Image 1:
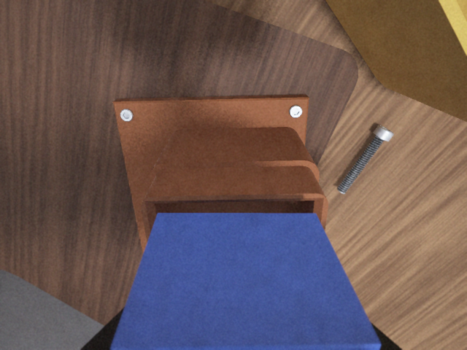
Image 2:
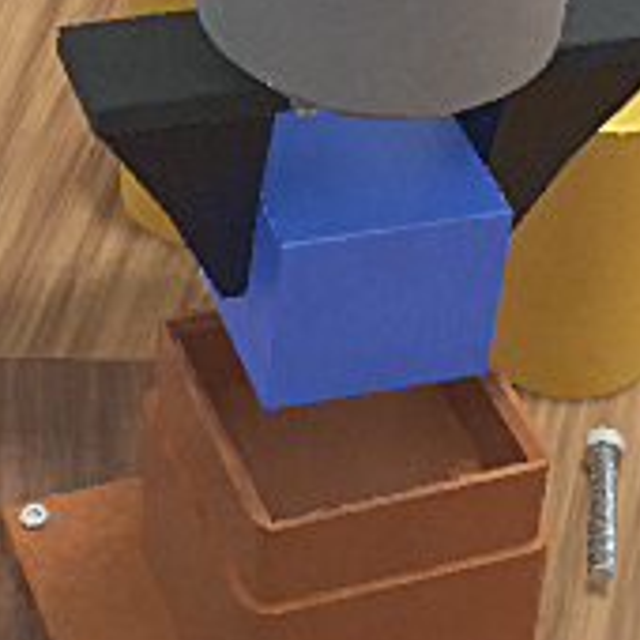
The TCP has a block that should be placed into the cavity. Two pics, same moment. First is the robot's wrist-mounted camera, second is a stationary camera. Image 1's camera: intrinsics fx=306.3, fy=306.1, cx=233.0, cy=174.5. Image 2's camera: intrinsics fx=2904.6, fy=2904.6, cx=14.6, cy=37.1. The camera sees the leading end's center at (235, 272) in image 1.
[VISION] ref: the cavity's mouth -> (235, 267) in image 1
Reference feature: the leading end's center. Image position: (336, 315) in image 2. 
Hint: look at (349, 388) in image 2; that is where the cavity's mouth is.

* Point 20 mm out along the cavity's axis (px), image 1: (236, 323)
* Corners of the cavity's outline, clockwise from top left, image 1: (152, 207), (316, 204), (303, 317), (171, 319)
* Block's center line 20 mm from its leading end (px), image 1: (238, 338)
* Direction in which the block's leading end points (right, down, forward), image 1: [-0.03, -0.44, 0.90]
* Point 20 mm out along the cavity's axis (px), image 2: (357, 302)
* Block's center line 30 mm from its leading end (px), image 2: (353, 180)
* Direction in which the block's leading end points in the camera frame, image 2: [-0.03, 0.80, 0.60]
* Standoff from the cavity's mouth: 10.0 mm
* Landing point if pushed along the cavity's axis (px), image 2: (332, 357)
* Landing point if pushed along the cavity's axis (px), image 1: (235, 248)
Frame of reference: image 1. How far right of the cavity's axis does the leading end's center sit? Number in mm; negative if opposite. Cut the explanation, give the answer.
-0.1
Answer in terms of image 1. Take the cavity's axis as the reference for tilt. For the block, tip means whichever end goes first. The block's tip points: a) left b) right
a
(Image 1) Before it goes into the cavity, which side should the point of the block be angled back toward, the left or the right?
It should be angled back toward the right.
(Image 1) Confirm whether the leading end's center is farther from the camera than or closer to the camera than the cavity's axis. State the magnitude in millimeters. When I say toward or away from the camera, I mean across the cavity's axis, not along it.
Closer, 7.8 mm
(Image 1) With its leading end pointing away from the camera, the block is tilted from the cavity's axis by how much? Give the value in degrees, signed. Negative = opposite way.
0
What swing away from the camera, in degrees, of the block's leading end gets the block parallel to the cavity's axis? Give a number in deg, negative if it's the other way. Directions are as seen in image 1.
0
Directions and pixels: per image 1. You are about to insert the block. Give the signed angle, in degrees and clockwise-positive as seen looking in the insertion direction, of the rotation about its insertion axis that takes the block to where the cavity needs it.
-3°
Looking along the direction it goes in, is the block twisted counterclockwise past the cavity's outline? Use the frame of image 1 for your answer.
No.
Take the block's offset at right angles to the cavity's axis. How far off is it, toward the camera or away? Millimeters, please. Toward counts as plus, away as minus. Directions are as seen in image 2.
-7.0 mm
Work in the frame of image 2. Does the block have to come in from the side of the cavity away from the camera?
Yes
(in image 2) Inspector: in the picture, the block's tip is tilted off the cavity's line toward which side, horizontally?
Left
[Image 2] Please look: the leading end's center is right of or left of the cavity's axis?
Left
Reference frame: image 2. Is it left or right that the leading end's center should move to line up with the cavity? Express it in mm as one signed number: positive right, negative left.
3.4
